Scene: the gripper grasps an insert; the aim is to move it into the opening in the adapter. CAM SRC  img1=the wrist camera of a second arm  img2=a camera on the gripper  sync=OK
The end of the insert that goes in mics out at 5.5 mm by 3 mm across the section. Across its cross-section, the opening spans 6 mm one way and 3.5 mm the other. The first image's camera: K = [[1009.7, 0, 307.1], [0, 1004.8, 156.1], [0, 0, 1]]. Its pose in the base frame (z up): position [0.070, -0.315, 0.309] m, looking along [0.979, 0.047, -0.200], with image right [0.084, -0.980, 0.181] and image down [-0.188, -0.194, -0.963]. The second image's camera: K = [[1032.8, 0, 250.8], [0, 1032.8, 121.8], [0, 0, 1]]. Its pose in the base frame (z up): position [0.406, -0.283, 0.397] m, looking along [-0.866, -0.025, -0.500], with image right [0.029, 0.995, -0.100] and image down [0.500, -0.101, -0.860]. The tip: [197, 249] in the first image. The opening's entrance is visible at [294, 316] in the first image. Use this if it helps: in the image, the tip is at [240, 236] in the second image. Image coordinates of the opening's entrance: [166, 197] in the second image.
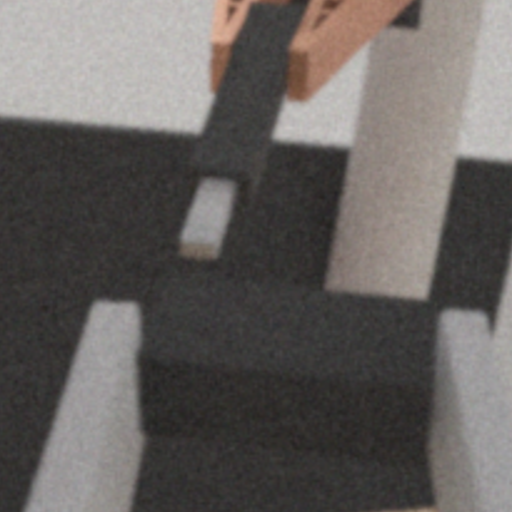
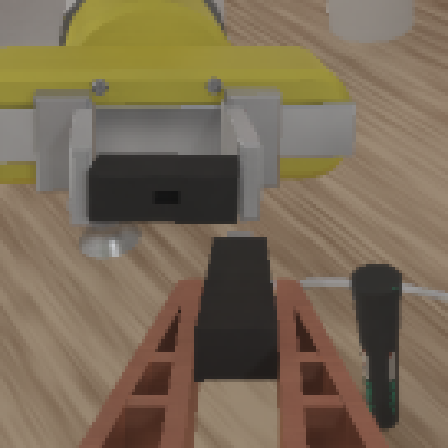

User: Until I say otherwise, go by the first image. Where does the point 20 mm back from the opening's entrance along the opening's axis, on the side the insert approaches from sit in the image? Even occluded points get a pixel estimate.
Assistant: [312, 241]
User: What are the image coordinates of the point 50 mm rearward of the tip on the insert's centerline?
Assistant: [253, 87]
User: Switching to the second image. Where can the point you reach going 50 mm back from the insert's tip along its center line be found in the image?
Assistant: [238, 298]
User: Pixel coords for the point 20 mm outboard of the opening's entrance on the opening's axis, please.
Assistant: [159, 226]
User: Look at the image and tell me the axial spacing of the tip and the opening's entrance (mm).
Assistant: 18.5 mm
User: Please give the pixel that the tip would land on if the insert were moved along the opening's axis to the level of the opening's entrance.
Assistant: [240, 208]
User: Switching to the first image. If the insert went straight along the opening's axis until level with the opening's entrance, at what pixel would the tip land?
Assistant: [167, 318]
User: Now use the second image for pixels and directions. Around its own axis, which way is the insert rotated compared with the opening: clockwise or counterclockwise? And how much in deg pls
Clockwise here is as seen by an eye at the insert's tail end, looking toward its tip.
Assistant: Counterclockwise, 1°
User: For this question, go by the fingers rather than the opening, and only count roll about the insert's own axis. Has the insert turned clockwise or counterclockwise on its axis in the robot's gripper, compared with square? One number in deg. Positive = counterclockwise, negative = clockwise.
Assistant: 0
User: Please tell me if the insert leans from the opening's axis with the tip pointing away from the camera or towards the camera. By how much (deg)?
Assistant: Away, 8°
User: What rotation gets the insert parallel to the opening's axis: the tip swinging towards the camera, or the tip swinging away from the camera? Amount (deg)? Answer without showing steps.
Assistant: Towards, 8°
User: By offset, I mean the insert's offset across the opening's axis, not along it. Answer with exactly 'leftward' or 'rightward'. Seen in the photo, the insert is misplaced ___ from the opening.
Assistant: rightward
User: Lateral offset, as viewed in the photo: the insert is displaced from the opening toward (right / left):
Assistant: Right
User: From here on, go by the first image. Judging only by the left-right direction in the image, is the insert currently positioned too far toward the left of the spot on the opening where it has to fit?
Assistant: Yes
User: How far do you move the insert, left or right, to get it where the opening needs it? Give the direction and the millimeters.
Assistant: 16.5 mm right
